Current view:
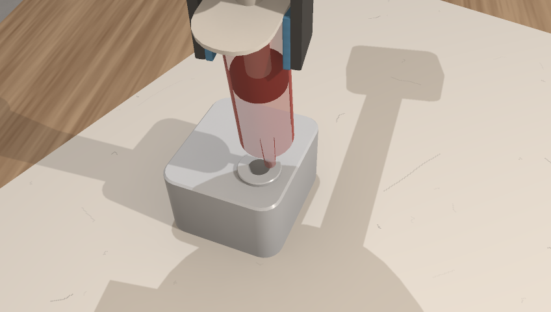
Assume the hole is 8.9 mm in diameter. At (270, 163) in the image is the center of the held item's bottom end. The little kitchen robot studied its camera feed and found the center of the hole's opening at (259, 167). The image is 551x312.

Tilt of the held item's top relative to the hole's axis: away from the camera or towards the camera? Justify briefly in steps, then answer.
If it were straight, the held item would be seen about 44° from end-on
It's seen about 31° from end-on
Its top leans 44 - 31 = 13° towards the camera, so its lower end points away from the camera
Answer: Towards
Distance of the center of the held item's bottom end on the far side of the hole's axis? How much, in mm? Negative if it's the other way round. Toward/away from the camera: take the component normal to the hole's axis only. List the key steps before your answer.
Lower end at (270, 163), hole at (259, 167)
Gap along the axis ≈ 1.3 mm
Pushed straight in, it lands at (270, 165)
Its miss has a component of 0.6 px away from the camera
Scale that way ≈ 1.78 px/mm
Offset = 0.6 / 1.78 = 0.3 mm
Answer: 0.3
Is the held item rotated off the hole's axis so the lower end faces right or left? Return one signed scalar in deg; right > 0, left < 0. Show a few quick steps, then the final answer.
Lower end at (270, 163)
50 mm back along its center line: (260, 84)
If it were straight, that would be at (266, 61)
The difference has a component of 6.9 px left
At about 3.01 px/mm, that's 6.9 / 3.01 = 2.3 mm
Its top leans asin(2.3 / 50) = 3° that way, so its lower end points right
Answer: 3
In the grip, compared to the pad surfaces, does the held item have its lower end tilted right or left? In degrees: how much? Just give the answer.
Left, 1 degree
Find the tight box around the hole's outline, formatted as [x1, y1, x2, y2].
[248, 159, 270, 175]
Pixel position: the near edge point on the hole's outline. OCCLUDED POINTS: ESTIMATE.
(259, 175)
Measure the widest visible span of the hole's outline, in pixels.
22 px
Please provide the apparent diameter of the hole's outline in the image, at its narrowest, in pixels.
16 px
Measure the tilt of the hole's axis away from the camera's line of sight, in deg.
44 degrees
